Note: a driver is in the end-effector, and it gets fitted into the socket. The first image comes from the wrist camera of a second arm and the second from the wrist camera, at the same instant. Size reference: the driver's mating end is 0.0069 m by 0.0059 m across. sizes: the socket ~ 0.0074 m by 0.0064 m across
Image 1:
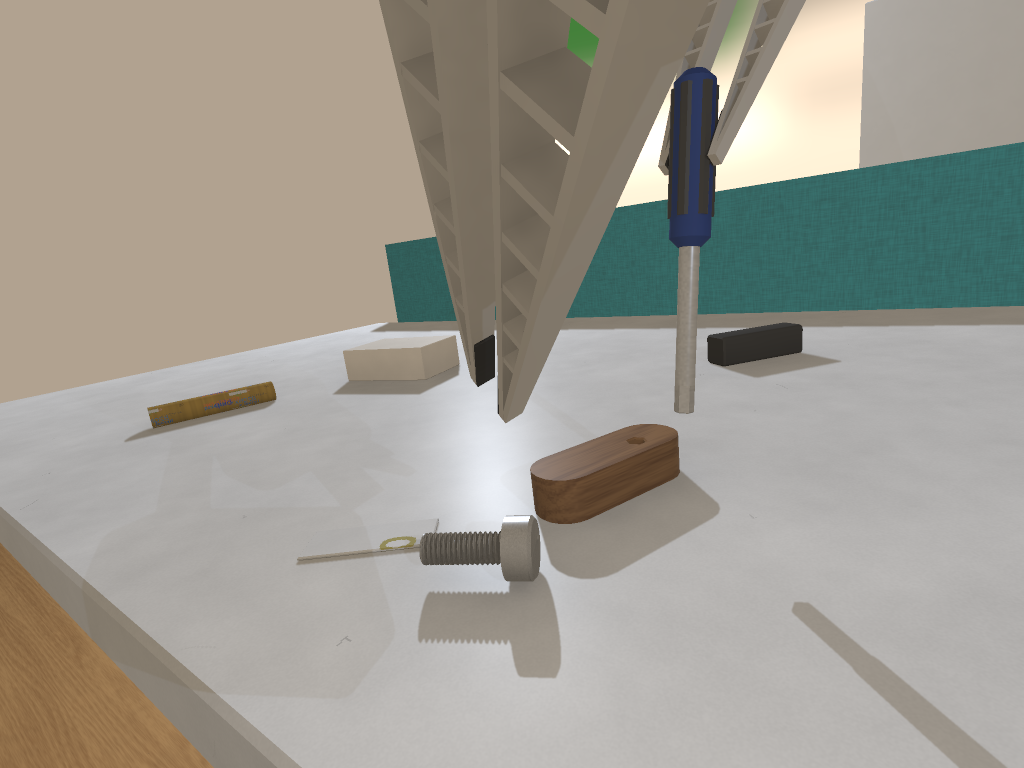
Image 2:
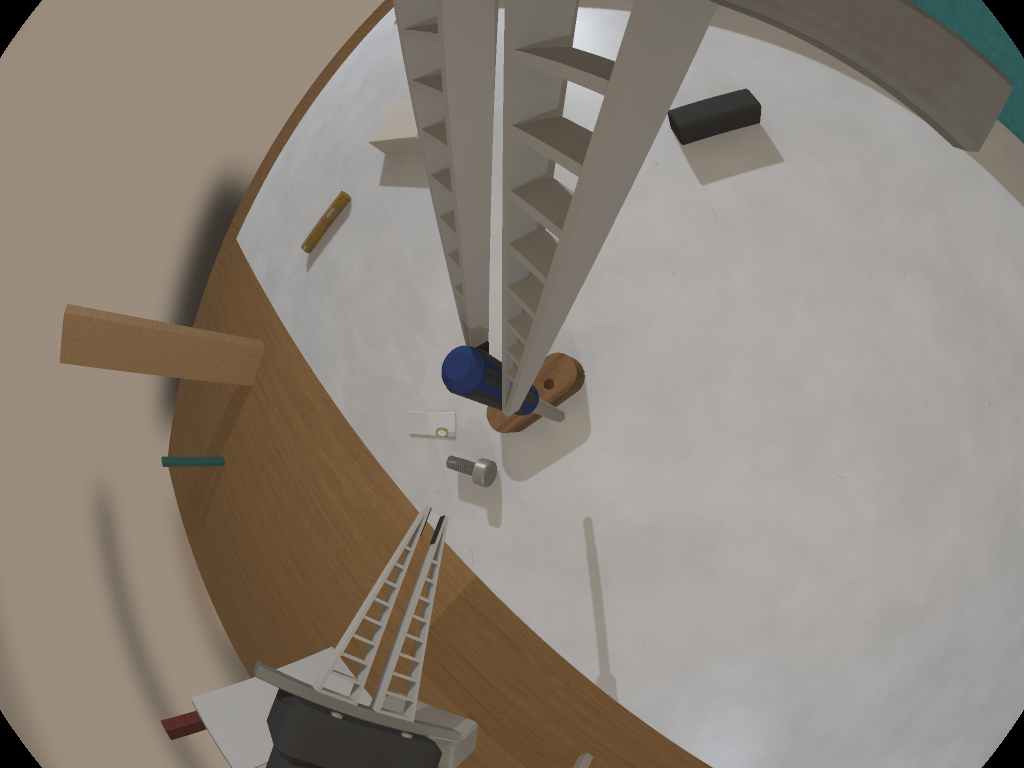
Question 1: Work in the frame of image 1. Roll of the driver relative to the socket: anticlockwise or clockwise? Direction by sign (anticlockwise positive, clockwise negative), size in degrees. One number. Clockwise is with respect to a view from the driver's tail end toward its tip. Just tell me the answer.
+8
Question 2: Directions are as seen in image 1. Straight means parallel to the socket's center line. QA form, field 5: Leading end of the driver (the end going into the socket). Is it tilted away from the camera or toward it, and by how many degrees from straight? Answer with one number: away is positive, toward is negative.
-7°
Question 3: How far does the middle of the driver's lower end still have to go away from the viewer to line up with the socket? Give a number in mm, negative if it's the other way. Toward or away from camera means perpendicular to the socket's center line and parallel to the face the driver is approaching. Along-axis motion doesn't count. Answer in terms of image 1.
+15.8
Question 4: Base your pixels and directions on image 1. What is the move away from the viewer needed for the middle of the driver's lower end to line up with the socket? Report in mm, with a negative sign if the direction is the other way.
+15.8
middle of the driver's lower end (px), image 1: [683, 412]
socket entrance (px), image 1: [636, 440]
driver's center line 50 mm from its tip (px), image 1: [688, 270]
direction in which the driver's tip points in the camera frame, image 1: [0.01, 0.99, 0.13]
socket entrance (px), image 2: [548, 384]
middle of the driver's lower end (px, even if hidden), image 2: [559, 416]
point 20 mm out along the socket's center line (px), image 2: [535, 381]
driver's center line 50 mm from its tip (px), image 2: [531, 402]
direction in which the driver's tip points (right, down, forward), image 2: [0.36, 0.20, 0.91]
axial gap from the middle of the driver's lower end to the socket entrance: 16.3 mm
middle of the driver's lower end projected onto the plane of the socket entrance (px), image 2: [569, 416]
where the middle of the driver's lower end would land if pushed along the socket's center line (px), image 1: [685, 454]
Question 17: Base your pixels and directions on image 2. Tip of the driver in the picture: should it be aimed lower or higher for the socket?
higher
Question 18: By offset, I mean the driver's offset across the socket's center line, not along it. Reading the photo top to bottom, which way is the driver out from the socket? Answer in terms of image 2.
Toward the bottom
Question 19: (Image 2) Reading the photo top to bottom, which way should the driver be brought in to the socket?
Toward the top
